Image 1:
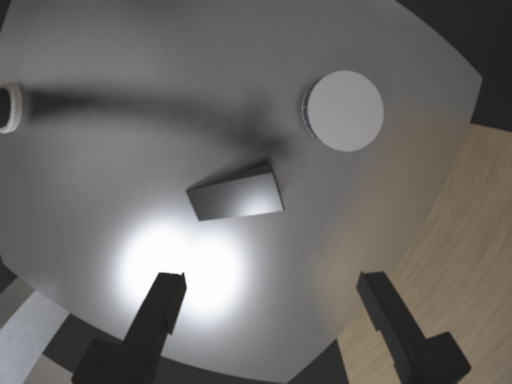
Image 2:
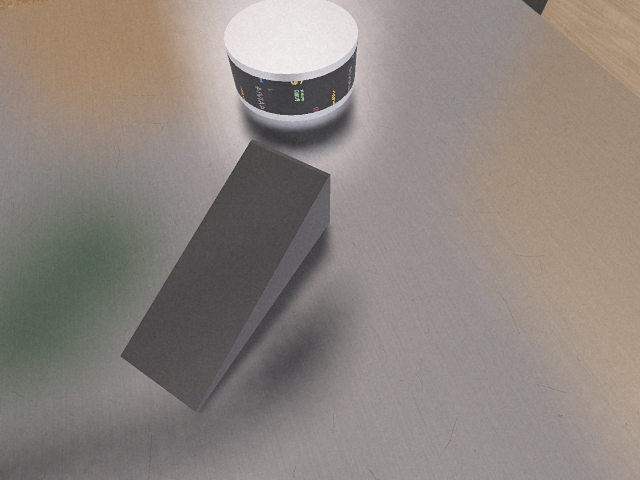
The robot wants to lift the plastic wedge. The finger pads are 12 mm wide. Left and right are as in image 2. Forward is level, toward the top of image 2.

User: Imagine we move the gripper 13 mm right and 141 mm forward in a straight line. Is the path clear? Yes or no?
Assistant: Yes
